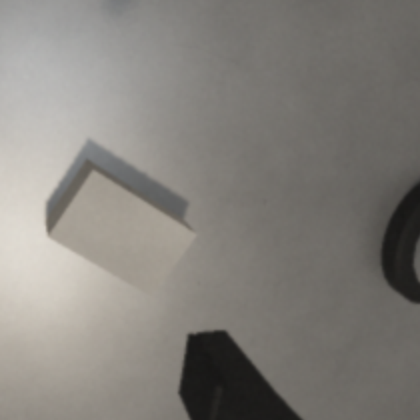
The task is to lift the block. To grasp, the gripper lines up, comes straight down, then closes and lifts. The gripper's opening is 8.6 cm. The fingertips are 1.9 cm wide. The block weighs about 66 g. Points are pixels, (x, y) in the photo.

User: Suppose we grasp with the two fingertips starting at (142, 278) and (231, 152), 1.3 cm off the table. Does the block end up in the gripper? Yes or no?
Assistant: No
